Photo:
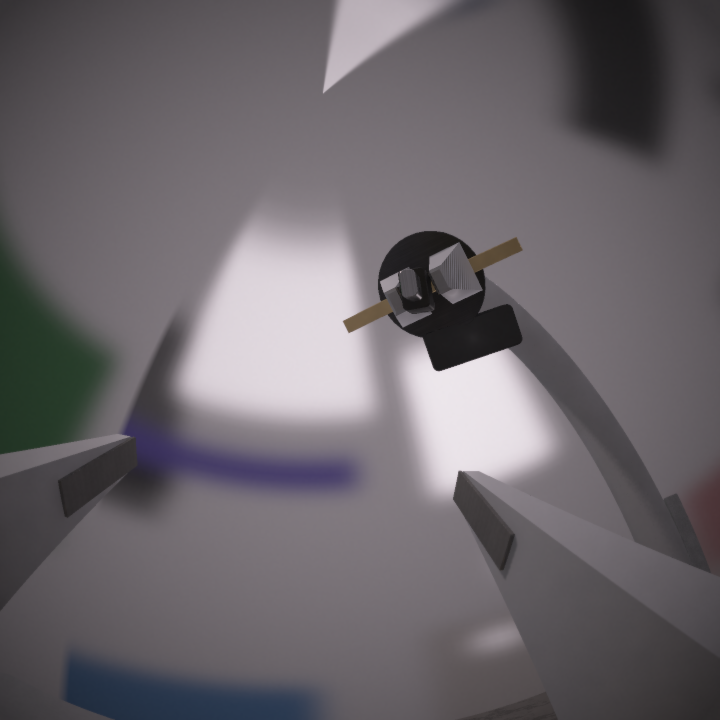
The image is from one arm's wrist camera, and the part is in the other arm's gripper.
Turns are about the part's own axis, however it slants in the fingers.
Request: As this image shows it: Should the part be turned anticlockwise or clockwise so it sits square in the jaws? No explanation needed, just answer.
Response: Anticlockwise
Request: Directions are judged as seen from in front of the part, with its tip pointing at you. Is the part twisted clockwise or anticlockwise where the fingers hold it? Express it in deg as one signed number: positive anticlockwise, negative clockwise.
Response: -16
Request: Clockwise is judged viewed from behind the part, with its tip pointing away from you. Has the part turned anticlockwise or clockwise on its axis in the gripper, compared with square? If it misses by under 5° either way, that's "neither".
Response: Anticlockwise
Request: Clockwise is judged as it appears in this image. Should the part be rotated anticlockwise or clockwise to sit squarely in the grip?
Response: Anticlockwise
